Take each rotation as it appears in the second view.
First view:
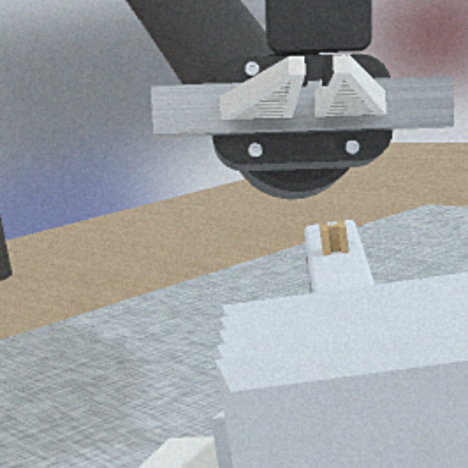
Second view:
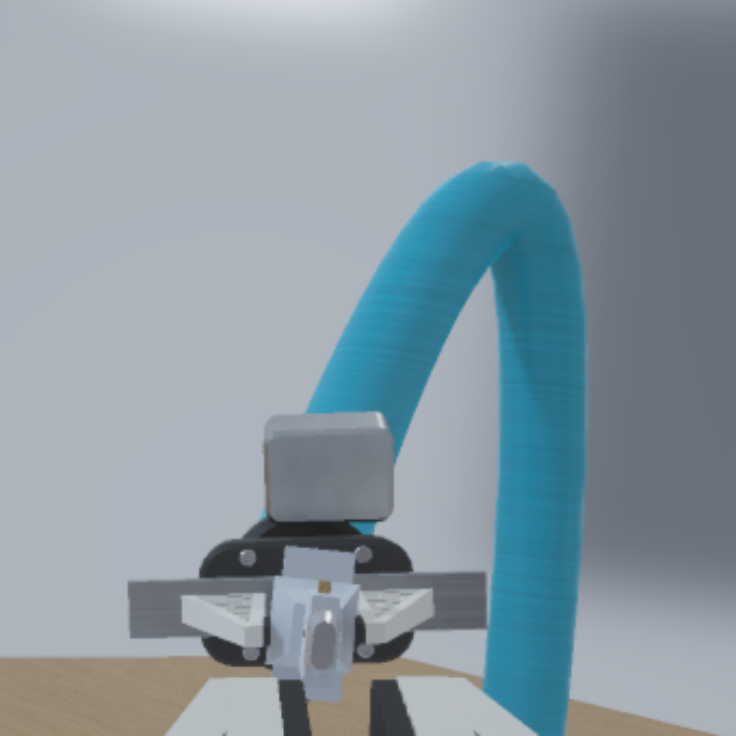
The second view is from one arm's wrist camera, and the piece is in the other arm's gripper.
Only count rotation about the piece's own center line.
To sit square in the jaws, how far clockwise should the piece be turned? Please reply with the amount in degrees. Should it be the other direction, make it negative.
-7.7
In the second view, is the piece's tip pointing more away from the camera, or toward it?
Toward
